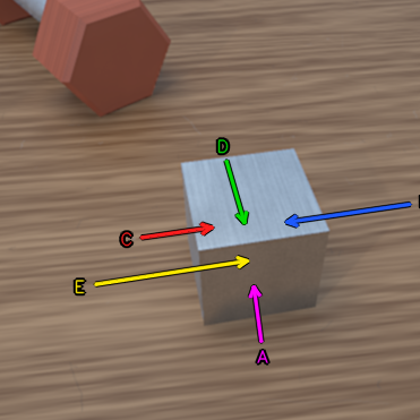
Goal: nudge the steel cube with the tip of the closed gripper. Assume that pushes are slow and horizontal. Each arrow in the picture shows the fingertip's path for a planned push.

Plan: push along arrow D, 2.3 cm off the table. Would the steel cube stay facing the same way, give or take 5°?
Yes

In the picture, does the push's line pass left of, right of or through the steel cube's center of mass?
Through it

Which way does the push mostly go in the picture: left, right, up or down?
down

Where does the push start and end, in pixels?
From [226, 161] to [244, 222]
